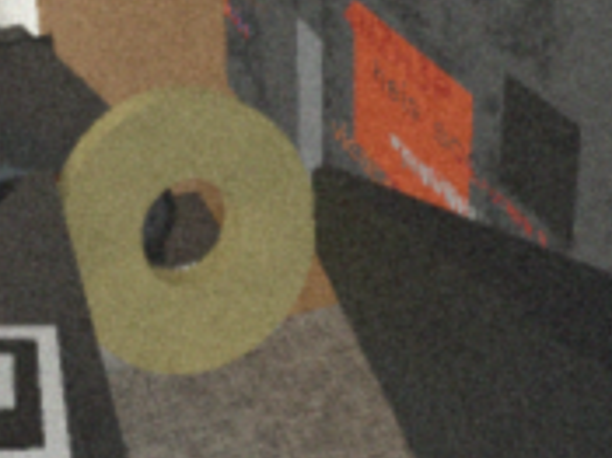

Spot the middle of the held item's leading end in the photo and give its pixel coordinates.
(177, 217)

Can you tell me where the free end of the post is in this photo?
(140, 211)

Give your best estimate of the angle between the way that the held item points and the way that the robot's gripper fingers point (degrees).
11

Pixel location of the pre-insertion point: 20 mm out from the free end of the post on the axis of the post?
(161, 226)

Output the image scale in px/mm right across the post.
6.2

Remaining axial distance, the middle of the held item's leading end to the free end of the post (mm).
Can't tell exactly from nearly end-on: probably 0 to 17 mm. A look from the side would settle it.

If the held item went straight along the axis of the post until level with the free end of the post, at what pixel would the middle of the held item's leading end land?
(166, 211)

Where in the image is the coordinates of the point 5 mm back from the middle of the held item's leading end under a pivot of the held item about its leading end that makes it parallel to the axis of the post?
(183, 221)

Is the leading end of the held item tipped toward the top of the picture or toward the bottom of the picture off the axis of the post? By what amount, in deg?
16° up

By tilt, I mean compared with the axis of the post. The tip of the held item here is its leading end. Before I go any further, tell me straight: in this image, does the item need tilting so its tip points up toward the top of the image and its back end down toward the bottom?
No

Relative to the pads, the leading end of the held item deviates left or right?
Left

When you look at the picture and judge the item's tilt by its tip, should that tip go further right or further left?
The tip should go further right.

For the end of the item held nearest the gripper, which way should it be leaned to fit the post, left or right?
left

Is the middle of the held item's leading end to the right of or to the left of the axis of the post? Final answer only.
Right
